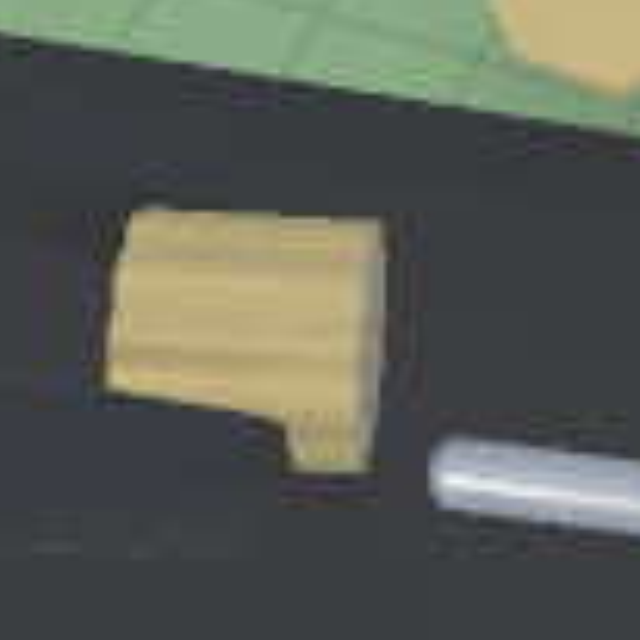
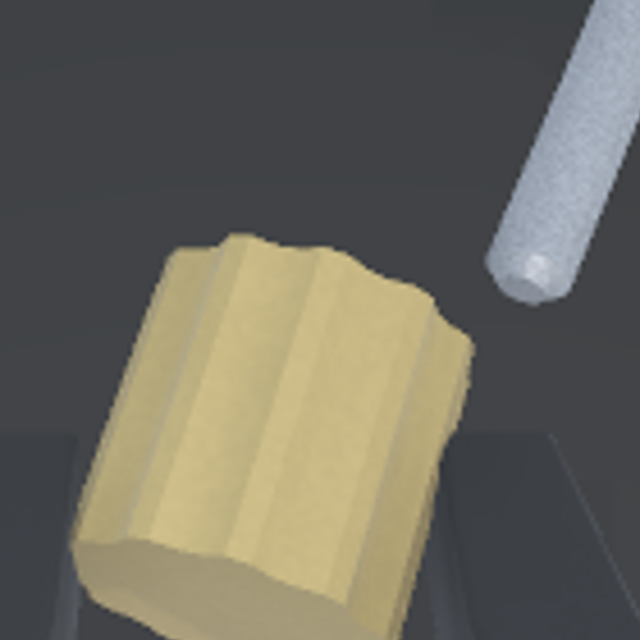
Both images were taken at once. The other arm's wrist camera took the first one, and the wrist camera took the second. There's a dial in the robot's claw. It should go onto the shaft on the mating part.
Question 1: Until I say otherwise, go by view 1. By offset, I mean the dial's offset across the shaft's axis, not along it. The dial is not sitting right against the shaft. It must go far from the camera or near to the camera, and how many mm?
Near to the camera, by 6.6 mm.
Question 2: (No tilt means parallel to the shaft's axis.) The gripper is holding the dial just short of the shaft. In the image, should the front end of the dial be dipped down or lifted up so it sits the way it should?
down
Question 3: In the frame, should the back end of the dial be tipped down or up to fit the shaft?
up
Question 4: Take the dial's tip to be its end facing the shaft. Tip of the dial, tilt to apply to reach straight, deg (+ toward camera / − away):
5.5°
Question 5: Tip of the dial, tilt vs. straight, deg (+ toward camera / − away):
-5.5°
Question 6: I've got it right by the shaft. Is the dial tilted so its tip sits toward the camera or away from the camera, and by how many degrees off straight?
Tip away from the camera, 5.5°
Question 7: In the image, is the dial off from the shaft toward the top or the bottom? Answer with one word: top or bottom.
top
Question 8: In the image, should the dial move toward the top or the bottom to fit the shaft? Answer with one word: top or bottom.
bottom
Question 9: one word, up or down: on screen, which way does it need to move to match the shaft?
down
